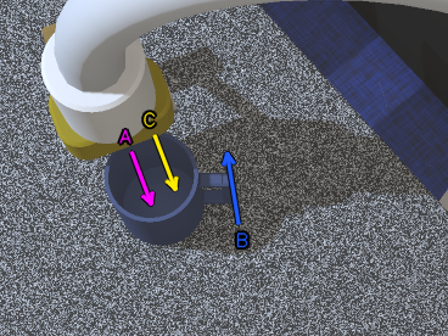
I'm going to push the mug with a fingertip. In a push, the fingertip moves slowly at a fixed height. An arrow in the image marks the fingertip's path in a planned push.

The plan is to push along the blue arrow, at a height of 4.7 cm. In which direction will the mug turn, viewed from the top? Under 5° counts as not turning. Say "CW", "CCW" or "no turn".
CCW
